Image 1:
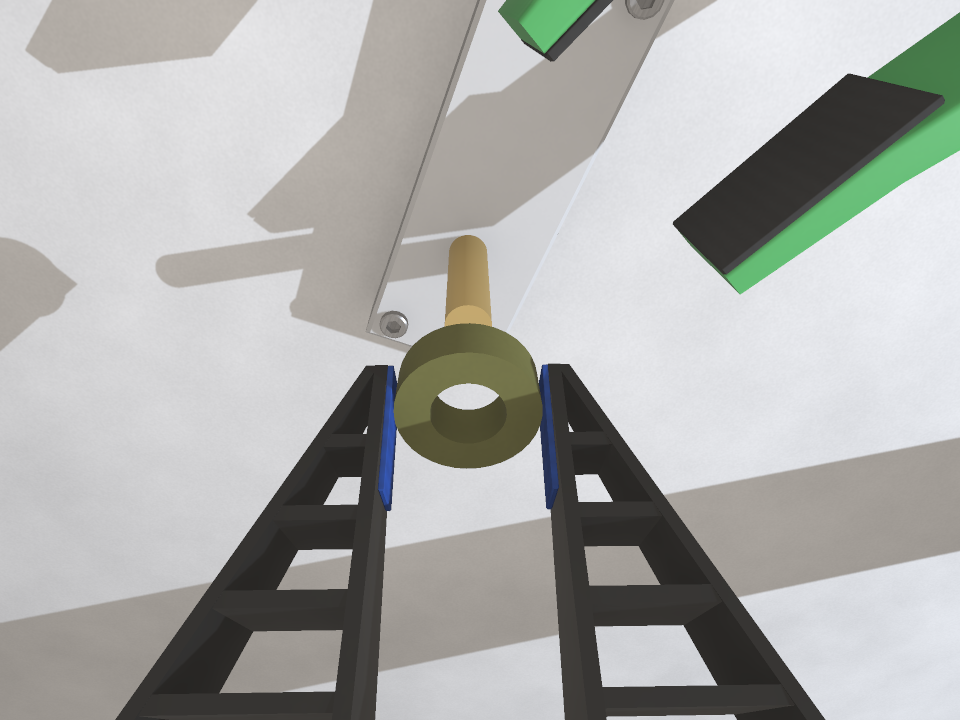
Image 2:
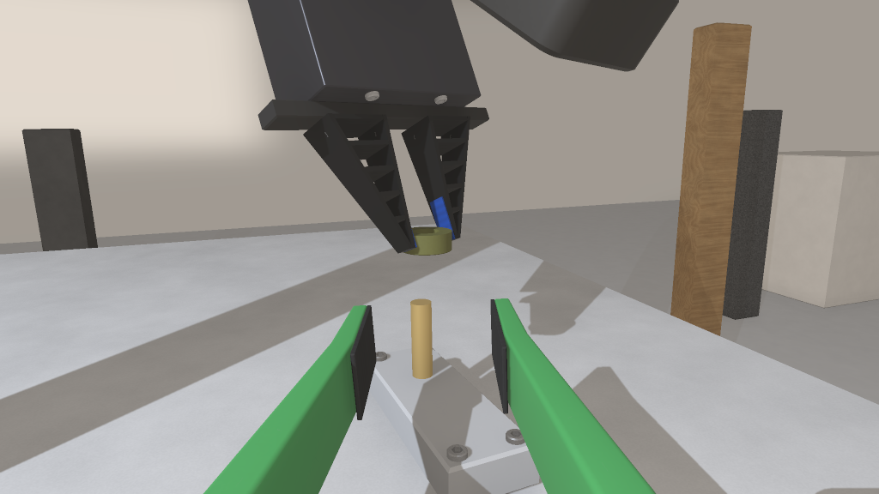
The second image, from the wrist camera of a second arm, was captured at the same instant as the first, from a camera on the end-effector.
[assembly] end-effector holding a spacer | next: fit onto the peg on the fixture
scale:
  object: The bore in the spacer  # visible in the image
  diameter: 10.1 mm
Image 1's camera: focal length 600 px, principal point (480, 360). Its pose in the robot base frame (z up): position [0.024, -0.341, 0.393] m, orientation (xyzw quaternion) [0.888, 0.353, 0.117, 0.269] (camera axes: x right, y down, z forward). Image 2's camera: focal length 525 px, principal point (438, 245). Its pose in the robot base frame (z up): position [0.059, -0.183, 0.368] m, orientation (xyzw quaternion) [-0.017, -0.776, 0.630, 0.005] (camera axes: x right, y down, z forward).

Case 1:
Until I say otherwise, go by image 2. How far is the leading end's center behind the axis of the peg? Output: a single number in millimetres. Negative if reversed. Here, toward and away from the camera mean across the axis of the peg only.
-3

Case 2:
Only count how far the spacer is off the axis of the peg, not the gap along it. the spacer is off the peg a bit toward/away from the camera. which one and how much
toward, 3 mm
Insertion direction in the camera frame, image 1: [-0.02, -0.56, 0.83]
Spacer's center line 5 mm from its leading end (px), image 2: (426, 237)
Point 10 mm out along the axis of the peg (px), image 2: (420, 277)
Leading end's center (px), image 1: (468, 381)
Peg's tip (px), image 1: (468, 326)
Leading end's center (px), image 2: (426, 249)

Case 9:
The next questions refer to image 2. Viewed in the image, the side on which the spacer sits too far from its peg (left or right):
Right
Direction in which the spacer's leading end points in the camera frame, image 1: [-0.02, -0.56, 0.83]
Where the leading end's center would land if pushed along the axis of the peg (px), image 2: (427, 304)
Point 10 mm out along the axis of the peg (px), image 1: (468, 358)
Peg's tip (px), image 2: (420, 302)

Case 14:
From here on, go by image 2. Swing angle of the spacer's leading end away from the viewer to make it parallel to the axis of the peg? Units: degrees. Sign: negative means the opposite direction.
0
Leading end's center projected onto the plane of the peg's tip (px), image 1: (468, 306)

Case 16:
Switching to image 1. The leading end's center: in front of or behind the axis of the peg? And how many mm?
In front, 4 mm

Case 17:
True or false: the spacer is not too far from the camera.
True
